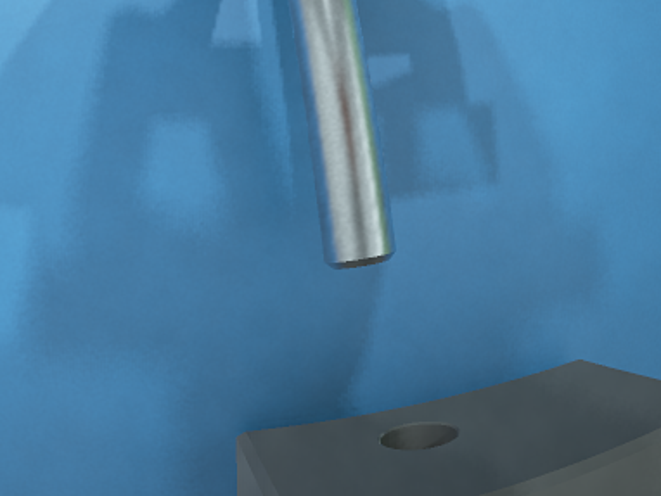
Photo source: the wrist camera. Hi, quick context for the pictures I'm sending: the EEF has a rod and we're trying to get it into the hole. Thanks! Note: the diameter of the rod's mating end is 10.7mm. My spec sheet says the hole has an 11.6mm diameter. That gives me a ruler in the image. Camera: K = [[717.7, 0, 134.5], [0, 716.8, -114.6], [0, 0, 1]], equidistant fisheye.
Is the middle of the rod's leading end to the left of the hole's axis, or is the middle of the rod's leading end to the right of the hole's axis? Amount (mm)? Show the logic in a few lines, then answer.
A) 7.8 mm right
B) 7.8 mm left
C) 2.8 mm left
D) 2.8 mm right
Leading end at (361, 264), hole at (419, 435)
Gap along the axis ≈ 28.9 mm
Pushed straight in, it lands at (366, 442)
Its miss has a component of 52.7 px to the left
Scale that way ≈ 6.76 px/mm
Offset = 52.7 / 6.76 = 7.8 mm
Answer: B
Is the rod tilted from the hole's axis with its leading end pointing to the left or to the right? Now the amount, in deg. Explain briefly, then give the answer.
Leading end at (361, 264)
30 mm back along its center line: (333, 71)
If it were straight, that would be at (345, 67)
The difference has a component of 12.3 px to the left
At about 6.52 px/mm, that's 12.3 / 6.52 = 1.9 mm
Its back end leans asin(1.9 / 30) = 4° that way, so its leading end points to the right
Answer: 4° right
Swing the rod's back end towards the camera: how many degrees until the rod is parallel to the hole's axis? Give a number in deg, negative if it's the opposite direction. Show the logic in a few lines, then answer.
Leading end at (361, 264)
30 mm back along its center line: (333, 71)
If it were straight, that would be at (345, 67)
The difference has a component of 1.5 px further from the camera
At about 0.94 px/mm, that's 1.5 / 0.94 = 1.6 mm
Its back end leans asin(1.6 / 30) = 3° that way, so its leading end points nearer to the camera
Answer: +3
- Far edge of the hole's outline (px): (417, 422)
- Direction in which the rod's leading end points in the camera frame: [0.08, 0.88, -0.47]
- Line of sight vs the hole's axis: 69°
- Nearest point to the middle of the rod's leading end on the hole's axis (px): (413, 257)
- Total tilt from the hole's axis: 5°
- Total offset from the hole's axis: 7.9 mm
